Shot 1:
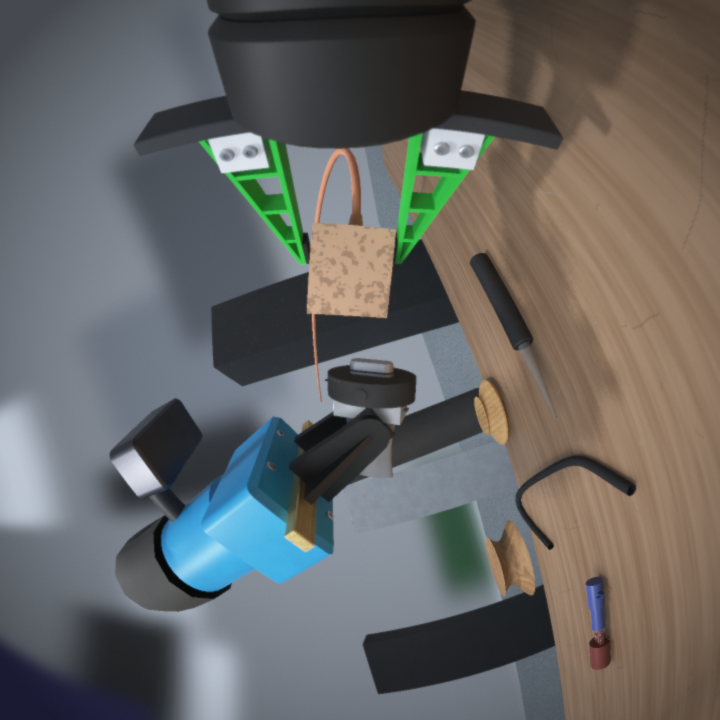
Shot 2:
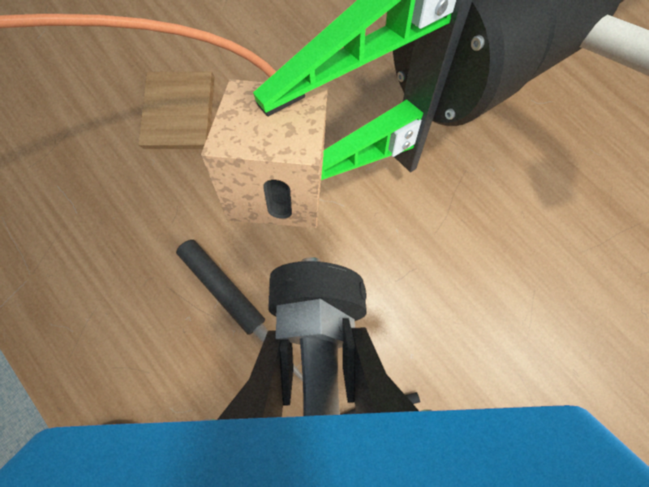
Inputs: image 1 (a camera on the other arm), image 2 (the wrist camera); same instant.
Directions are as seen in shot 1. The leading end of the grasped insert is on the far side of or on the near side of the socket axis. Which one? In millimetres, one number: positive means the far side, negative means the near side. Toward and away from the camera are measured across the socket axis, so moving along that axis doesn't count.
-15.2
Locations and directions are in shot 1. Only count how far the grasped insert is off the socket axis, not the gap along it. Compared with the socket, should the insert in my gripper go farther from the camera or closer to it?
It should go farther from the camera.
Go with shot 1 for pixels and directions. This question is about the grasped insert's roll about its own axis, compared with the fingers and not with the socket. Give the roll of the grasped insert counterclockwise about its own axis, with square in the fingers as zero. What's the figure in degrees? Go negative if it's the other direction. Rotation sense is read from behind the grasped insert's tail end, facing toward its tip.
24
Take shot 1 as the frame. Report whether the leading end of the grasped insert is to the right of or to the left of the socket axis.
right
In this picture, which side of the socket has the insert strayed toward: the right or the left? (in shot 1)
It has strayed toward the right.
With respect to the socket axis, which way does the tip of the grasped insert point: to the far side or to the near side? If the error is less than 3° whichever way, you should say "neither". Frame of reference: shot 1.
far side
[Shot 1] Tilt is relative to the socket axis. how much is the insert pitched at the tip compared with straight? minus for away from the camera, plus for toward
-5°
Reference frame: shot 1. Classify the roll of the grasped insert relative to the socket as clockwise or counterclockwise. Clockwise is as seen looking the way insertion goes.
counterclockwise
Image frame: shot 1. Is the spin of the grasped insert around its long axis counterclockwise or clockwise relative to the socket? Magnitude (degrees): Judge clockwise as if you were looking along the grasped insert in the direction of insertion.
26° counterclockwise
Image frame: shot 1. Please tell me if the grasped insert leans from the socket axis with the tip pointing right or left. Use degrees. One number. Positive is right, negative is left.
-4
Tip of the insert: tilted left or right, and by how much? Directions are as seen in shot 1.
Left by 4°
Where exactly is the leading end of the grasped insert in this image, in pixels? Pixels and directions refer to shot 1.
[371, 361]
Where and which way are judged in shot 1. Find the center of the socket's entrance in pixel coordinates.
[348, 309]
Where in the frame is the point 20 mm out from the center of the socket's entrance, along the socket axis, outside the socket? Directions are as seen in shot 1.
[345, 347]
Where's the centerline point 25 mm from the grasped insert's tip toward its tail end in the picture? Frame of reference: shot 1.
[370, 411]
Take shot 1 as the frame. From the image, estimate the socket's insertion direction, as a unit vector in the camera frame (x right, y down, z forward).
[0.09, -0.93, -0.35]
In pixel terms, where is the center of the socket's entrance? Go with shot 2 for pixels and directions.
[278, 200]
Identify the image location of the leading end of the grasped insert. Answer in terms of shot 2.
[318, 267]
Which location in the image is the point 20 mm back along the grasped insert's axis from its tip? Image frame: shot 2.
[320, 322]
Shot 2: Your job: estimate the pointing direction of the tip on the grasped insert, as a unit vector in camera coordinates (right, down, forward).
[-0.04, -0.90, 0.44]
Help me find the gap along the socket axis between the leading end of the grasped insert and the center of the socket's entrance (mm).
20.4
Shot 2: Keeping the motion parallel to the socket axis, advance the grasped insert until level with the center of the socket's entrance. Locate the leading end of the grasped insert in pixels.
[322, 221]
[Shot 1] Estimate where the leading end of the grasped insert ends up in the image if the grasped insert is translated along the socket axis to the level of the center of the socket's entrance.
[376, 318]
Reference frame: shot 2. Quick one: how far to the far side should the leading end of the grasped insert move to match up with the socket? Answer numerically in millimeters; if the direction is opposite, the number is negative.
-9.4
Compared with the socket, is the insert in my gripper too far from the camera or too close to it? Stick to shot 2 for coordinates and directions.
It's too far from the camera.
